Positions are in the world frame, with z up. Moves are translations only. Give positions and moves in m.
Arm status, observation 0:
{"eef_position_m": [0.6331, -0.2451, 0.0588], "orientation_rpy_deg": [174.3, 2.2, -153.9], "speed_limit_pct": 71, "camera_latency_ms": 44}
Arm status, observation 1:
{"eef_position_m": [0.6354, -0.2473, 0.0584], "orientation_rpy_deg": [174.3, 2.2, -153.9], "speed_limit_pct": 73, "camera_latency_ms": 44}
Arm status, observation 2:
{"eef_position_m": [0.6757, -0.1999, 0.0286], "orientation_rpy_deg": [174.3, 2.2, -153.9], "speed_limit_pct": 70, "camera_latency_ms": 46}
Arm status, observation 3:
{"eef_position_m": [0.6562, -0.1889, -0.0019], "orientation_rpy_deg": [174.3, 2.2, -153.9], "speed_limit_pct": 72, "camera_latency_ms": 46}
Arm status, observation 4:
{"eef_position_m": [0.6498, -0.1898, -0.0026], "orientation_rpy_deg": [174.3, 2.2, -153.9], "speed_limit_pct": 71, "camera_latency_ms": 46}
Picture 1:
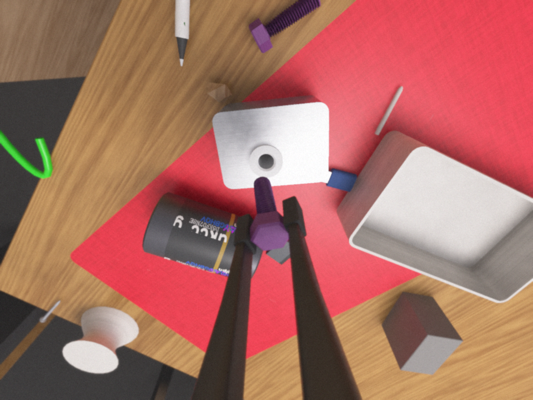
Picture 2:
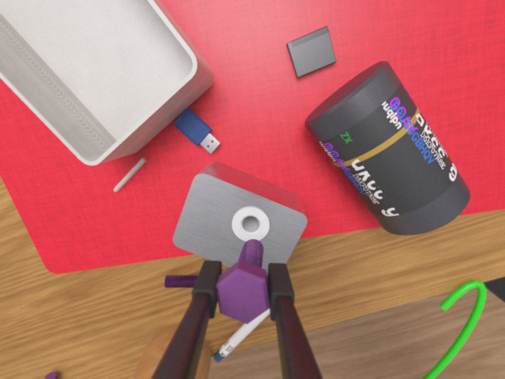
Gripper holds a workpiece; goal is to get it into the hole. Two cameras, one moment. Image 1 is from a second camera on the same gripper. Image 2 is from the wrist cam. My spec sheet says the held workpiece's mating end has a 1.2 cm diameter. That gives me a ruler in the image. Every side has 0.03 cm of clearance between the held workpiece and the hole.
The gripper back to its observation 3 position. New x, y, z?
[0.6562, -0.1889, -0.0019]
